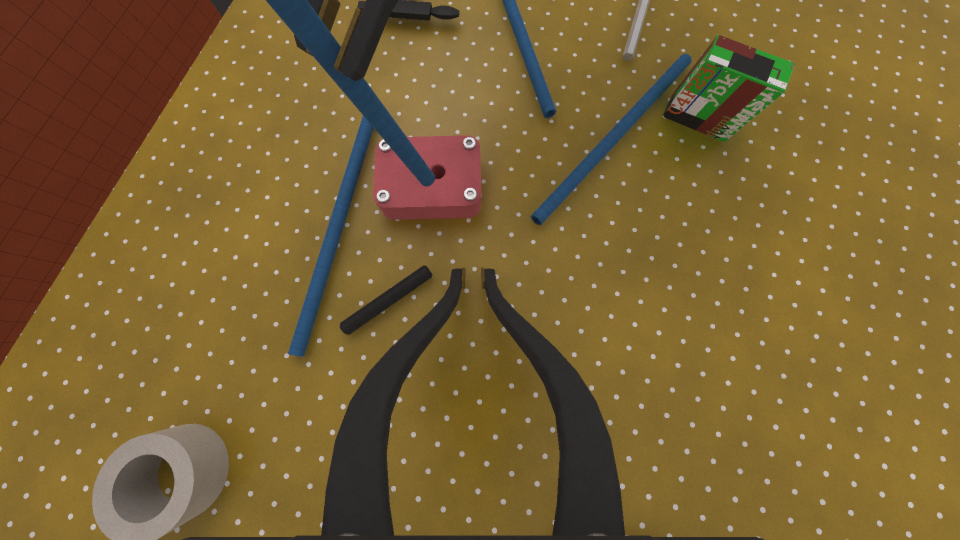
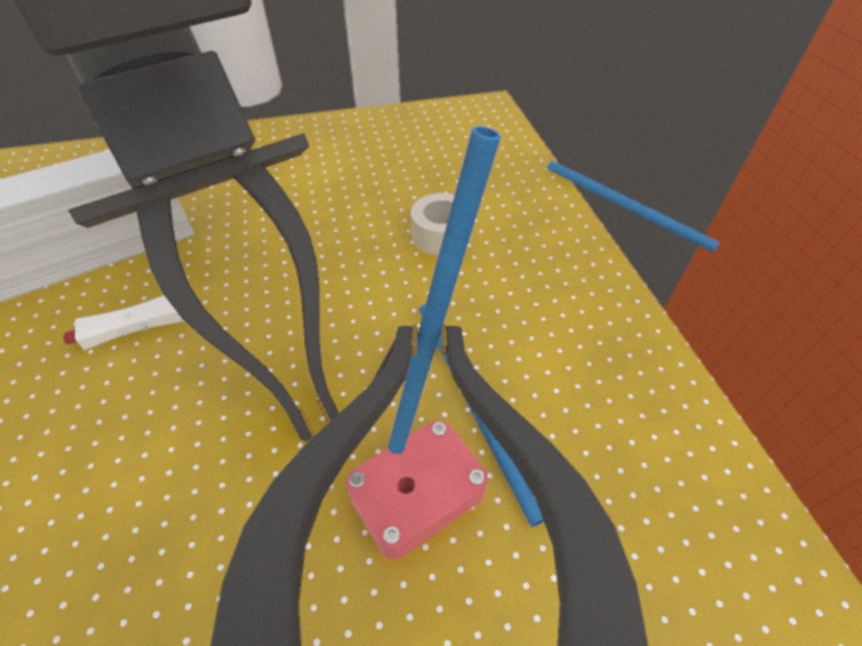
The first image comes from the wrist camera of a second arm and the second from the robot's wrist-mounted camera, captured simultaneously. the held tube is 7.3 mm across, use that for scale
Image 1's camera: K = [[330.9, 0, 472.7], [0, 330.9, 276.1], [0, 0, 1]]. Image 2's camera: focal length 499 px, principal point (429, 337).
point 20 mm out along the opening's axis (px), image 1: (432, 148)
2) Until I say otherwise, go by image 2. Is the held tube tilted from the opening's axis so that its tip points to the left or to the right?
left
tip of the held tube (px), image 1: (427, 179)
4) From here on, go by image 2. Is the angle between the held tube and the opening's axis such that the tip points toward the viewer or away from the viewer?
toward
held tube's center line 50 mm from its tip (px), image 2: (419, 367)
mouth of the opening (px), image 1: (437, 171)
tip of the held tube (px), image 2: (396, 447)
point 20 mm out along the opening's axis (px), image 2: (404, 464)
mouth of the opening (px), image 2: (406, 484)
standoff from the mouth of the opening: 13.1 mm
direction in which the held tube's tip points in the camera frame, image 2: [-0.20, 0.71, 0.68]
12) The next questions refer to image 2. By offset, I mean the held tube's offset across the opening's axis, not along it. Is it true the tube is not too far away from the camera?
No
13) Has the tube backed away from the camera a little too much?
Yes
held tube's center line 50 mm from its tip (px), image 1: (366, 101)
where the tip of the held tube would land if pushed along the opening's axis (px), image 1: (431, 192)
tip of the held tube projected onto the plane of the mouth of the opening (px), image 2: (397, 460)
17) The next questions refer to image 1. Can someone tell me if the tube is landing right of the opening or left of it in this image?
It's landing left of it.
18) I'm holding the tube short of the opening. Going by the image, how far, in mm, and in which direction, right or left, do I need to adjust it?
5.5 mm, right
